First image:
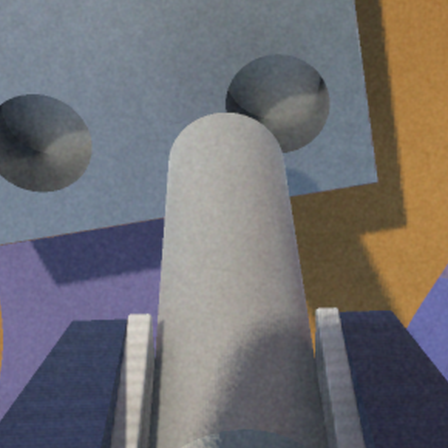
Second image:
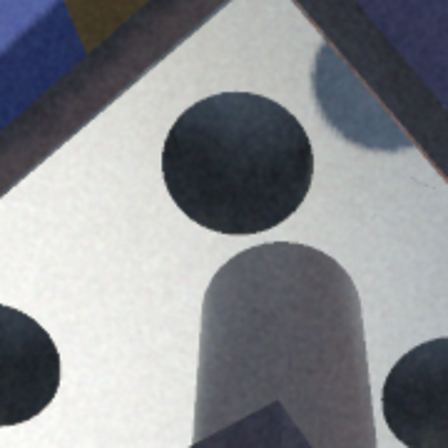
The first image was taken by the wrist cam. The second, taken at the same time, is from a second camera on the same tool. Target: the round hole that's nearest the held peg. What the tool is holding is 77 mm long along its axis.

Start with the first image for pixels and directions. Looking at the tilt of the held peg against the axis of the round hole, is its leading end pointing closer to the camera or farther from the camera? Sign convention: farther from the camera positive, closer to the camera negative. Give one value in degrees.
-1
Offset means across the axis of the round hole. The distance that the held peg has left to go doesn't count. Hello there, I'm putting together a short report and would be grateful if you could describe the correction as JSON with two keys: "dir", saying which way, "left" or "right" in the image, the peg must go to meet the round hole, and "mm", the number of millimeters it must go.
{"dir": "right", "mm": 8.8}
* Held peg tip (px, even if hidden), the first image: [226, 161]
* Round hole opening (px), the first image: [277, 105]
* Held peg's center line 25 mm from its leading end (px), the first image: [229, 240]
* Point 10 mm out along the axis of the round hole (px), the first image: [281, 126]
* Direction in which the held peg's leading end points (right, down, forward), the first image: [-0.12, -0.50, 0.86]
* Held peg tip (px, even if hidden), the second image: [281, 308]
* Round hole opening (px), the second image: [237, 165]
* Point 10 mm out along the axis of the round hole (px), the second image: [235, 199]
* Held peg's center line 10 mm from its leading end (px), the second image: [282, 350]
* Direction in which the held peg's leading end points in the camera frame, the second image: [-0.02, -0.51, 0.86]
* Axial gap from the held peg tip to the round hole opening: 22.2 mm
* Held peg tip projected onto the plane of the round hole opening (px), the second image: [281, 223]
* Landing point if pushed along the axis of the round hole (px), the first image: [225, 108]
